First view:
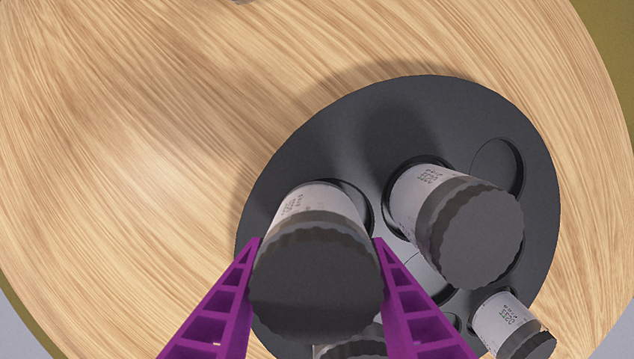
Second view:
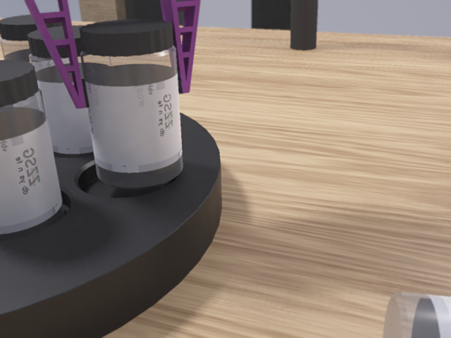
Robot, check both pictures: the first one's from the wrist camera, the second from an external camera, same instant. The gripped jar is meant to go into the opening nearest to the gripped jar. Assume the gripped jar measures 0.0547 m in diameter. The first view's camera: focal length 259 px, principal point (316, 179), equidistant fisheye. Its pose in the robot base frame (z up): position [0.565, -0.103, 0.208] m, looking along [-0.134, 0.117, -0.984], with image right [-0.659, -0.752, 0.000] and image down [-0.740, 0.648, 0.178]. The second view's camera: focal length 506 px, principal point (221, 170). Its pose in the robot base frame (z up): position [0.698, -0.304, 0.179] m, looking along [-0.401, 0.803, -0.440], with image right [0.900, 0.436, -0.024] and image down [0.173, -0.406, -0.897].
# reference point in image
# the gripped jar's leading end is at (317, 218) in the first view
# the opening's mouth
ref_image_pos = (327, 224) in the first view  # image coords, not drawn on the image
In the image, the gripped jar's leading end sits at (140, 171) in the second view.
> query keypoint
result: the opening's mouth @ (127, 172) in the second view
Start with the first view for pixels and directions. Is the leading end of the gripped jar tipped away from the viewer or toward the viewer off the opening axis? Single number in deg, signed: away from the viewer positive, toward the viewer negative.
-1

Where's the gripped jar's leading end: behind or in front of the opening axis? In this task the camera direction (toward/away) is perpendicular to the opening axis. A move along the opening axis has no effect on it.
in front

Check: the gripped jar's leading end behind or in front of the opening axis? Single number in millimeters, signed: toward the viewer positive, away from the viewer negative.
+5.7

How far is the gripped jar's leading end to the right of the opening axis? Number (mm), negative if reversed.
-6.8

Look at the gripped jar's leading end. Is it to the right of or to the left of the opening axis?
left
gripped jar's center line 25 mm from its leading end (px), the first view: (317, 232)
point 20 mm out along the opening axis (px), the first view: (329, 235)
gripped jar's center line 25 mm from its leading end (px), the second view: (136, 135)
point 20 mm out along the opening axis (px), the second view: (124, 144)
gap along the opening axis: 1.6 mm
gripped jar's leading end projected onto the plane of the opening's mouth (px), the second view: (140, 173)
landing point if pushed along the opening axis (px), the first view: (317, 218)

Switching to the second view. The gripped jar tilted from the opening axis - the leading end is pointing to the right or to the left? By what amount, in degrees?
0°
